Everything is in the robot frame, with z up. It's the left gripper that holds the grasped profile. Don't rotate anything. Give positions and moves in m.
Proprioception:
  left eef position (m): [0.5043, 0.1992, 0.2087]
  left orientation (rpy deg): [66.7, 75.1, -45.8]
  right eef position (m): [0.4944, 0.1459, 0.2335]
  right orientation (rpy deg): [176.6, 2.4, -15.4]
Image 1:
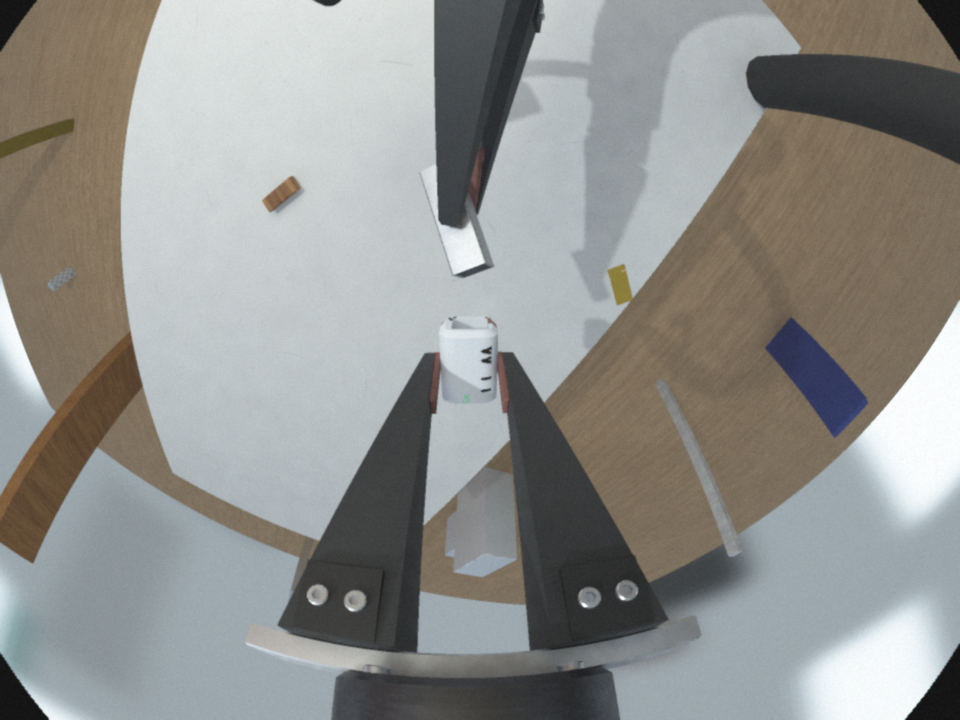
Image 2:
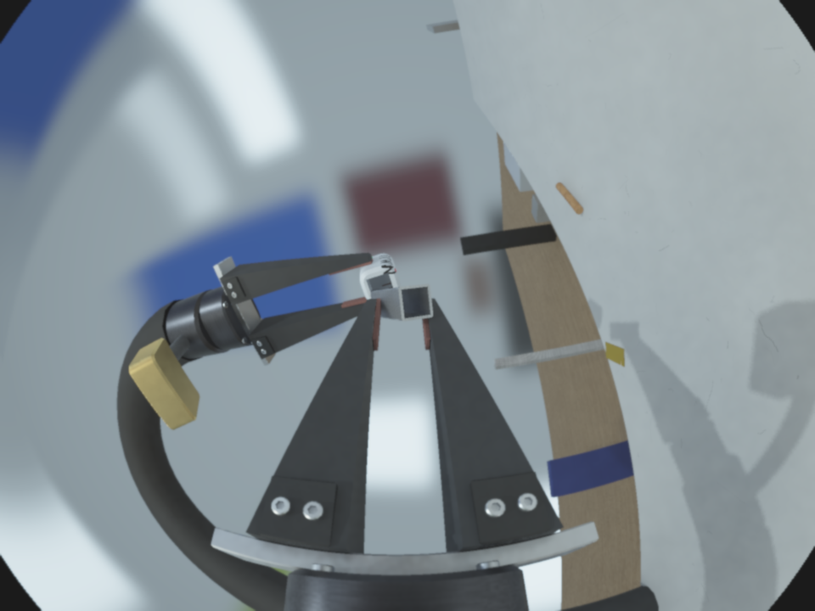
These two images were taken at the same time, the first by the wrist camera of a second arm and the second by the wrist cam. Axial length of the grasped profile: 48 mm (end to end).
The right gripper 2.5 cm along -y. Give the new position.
[0.4944, 0.1209, 0.2335]
